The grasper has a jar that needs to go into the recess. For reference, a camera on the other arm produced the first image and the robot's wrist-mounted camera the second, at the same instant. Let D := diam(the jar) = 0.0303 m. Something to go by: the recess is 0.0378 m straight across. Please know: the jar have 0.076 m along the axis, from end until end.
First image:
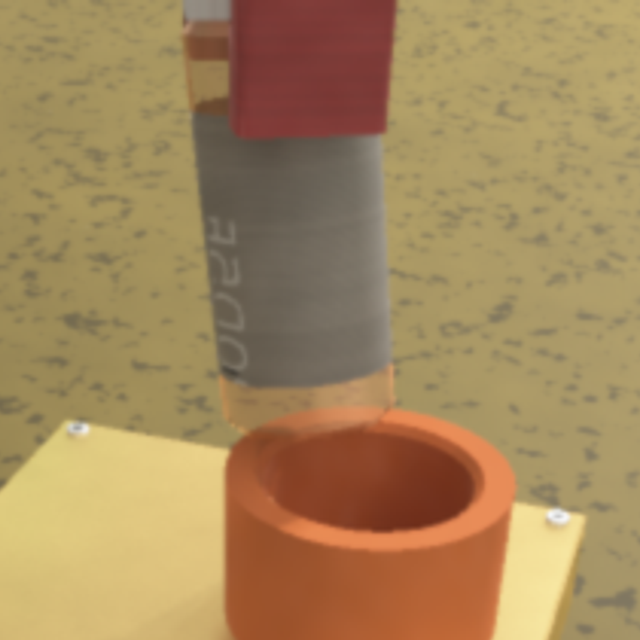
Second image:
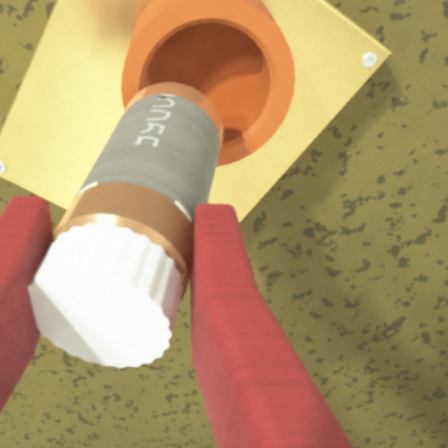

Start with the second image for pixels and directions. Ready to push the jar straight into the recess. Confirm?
No. Swing the jar's back end 11° right and 3° toward the camera, pivoting on its leading end. Shift the jar 10.4 mm right and 8.0 mm toward the camera. Then slide it straight in.
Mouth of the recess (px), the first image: [370, 473]
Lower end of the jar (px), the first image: [309, 417]
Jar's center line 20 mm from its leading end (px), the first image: [300, 301]
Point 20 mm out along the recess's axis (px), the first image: [378, 366]
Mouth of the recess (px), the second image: [206, 91]
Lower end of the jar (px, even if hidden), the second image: [173, 128]
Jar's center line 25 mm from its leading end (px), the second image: [155, 174]
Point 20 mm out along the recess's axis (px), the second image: [210, 119]
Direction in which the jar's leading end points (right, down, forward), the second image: [0.22, -0.67, 0.71]
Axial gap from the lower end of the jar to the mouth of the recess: 6.7 mm
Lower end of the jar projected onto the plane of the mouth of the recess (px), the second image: [173, 119]
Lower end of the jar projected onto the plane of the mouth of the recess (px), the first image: [308, 451]
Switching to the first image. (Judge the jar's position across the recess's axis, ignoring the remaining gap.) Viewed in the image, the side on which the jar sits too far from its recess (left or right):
Left
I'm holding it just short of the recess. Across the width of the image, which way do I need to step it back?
To the right.
